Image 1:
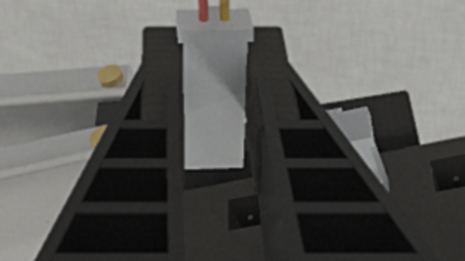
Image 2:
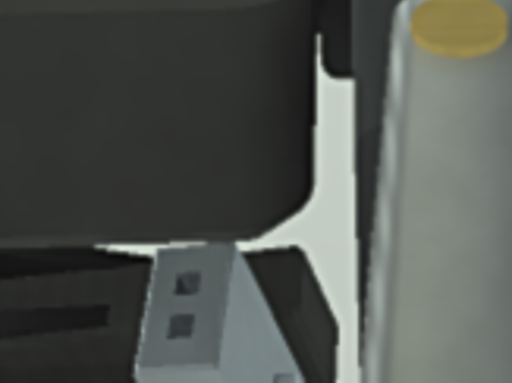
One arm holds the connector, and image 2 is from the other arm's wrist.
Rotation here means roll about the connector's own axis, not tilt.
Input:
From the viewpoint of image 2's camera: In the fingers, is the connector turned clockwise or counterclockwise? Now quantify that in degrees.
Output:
clockwise, 2°
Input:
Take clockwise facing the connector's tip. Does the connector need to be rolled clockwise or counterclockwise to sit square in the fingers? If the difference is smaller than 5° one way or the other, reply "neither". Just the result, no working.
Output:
neither
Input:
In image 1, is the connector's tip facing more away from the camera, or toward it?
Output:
away
